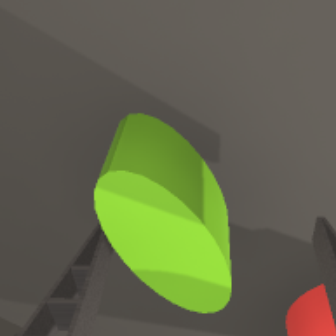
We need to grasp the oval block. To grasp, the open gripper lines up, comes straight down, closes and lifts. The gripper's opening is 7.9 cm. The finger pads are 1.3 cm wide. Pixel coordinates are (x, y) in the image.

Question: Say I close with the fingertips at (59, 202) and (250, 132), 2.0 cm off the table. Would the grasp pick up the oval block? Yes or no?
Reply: Yes
